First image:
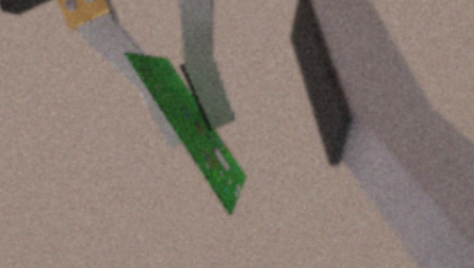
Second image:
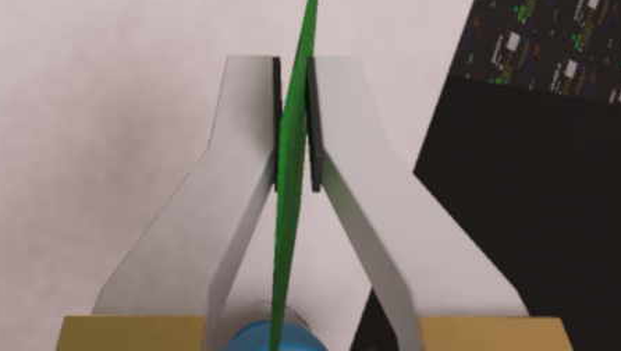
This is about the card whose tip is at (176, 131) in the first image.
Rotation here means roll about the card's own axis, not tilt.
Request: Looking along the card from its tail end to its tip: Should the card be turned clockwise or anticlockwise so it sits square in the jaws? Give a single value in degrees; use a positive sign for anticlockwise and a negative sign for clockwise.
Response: 10

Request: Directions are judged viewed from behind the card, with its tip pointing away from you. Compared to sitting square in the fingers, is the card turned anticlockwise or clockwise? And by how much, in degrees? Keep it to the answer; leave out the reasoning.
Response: Clockwise, 10°

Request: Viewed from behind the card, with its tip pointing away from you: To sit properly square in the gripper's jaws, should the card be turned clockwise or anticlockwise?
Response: Anticlockwise
